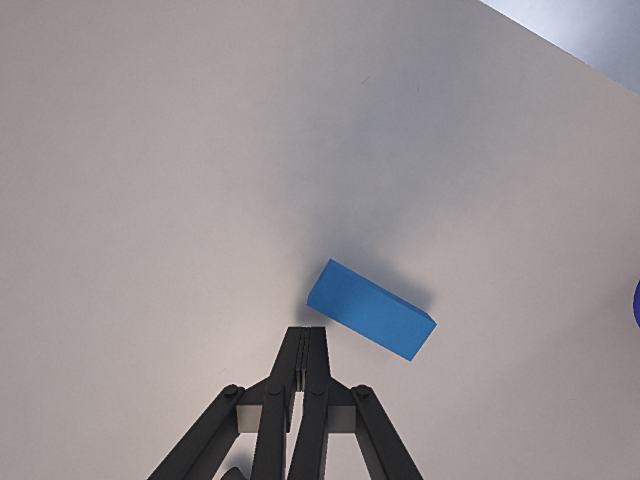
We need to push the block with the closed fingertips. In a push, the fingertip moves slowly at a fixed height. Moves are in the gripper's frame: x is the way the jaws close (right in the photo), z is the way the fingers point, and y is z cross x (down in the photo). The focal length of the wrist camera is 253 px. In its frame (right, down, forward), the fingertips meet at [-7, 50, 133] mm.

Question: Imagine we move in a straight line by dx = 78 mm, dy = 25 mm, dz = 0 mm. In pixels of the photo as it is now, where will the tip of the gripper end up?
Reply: [452, 377]

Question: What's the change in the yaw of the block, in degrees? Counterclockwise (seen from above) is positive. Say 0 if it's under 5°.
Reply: 0
